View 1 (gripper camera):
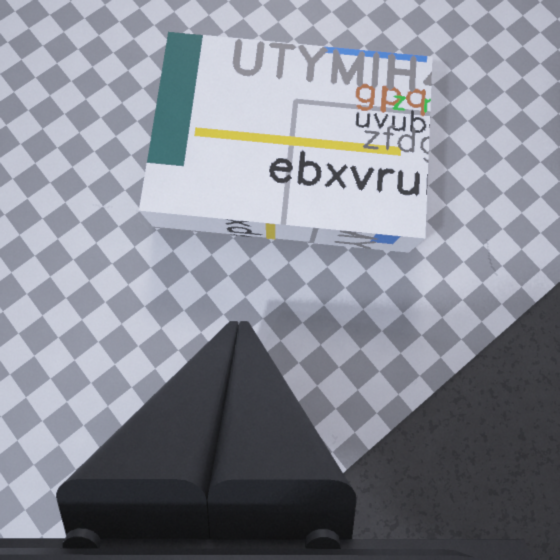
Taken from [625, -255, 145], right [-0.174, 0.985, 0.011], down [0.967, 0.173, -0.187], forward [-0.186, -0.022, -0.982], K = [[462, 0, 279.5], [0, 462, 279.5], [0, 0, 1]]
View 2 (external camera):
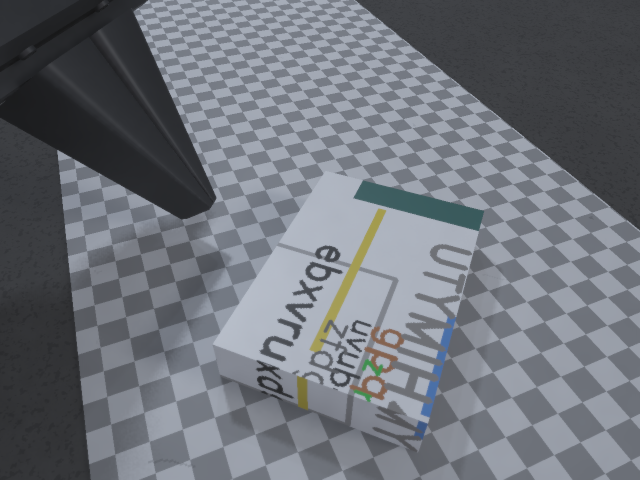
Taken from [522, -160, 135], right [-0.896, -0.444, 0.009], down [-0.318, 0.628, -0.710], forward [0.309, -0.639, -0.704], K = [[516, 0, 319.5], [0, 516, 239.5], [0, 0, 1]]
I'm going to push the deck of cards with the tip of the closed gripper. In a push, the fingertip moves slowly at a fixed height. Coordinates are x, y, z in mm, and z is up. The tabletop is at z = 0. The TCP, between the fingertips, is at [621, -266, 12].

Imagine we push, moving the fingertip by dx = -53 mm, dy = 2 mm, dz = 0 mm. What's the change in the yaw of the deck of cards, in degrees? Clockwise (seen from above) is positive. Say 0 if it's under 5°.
0
